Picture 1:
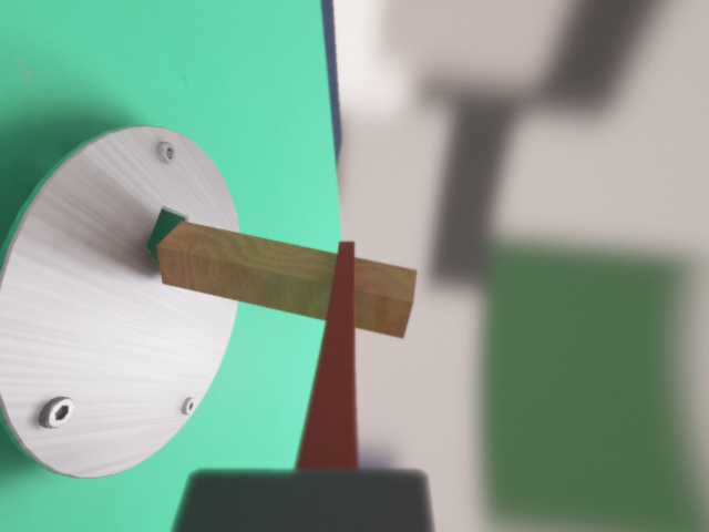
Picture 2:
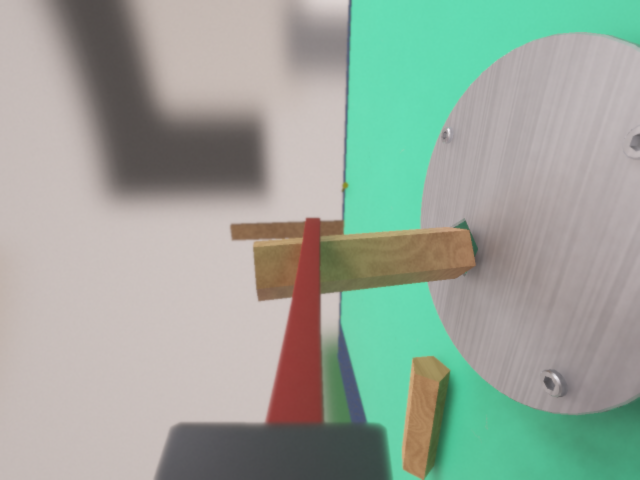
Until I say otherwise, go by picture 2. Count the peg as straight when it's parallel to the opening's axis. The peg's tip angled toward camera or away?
away
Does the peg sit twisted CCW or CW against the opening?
It sits twisted 24° CW.
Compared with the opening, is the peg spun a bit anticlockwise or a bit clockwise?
clockwise
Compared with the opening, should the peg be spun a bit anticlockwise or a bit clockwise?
anticlockwise
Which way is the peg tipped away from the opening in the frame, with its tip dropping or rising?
rising
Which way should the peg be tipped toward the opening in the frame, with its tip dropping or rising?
dropping
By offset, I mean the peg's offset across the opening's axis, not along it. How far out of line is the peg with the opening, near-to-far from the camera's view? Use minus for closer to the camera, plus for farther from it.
-4.5 mm
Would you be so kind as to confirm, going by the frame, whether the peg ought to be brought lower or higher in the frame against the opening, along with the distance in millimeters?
Higher, 1.7 mm
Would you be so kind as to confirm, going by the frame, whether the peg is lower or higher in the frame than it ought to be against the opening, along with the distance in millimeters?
Lower, 1.7 mm
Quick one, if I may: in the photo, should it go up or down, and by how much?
Up, 1.7 mm
